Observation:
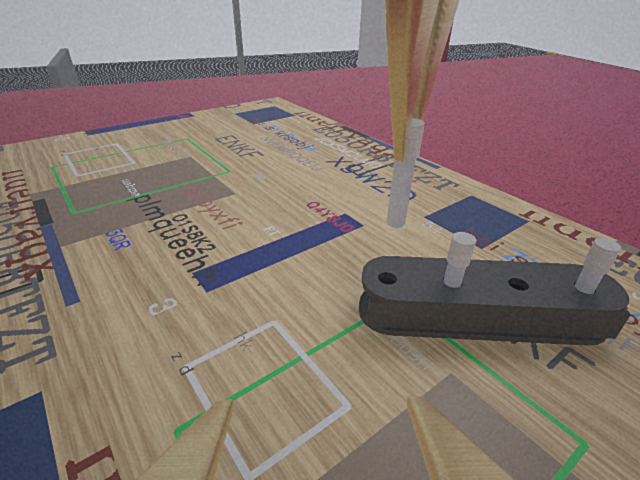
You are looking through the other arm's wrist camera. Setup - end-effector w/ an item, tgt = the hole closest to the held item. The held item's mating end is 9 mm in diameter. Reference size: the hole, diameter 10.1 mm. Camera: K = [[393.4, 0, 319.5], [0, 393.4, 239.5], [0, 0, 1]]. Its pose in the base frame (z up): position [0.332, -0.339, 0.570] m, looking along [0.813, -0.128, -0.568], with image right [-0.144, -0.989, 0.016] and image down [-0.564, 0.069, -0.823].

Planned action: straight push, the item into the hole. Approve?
Yes. It's lined up and straight, so push it straight in.
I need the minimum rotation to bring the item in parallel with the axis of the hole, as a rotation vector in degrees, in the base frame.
[0, 0, 0]
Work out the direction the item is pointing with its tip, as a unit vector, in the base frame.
[0.00, 0.00, -1.00]
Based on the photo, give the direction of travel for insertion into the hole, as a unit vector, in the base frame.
[0.00, 0.00, -1.00]
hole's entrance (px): (387,278)
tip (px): (395,223)
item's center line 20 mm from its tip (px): (401,185)
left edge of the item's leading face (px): (387,222)
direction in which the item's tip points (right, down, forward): [-0.02, 0.82, 0.57]
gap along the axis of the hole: 34.3 mm
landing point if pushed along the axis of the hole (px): (387,278)
